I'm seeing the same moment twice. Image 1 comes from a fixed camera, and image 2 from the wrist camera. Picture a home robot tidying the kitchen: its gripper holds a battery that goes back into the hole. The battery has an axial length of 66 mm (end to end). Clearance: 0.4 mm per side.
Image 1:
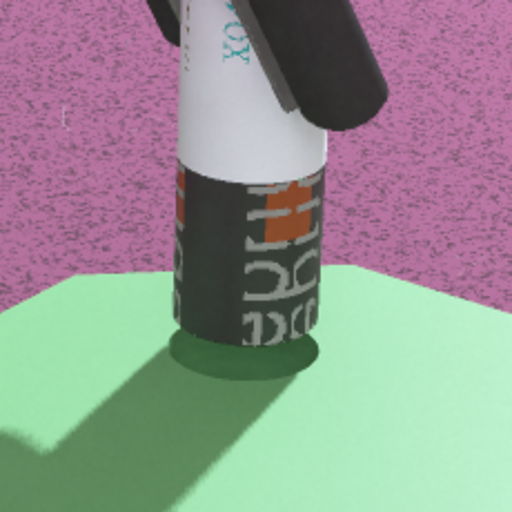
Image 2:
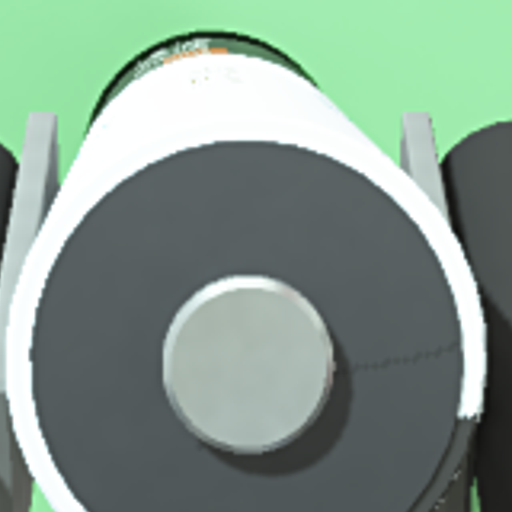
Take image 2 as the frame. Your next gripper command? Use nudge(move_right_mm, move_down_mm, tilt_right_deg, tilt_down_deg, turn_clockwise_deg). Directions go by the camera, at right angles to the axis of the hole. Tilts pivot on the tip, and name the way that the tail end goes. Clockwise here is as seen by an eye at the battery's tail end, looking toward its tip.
nudge(-0.1, 0.0, 0, 0, 0)
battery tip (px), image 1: (245, 317)
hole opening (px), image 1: (243, 347)
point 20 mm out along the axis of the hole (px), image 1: (249, 201)
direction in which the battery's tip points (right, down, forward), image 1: [-0.06, 0.92, 0.39]
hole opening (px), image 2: (212, 161)
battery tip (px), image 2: (214, 167)
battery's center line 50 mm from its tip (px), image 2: (235, 289)
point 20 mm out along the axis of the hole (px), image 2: (219, 195)
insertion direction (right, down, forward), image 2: [-0.03, 0.09, 1.00]
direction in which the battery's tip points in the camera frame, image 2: [-0.03, 0.09, 1.00]
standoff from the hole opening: 0.0042 m
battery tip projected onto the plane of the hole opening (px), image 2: (213, 160)
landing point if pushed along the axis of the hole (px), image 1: (244, 347)
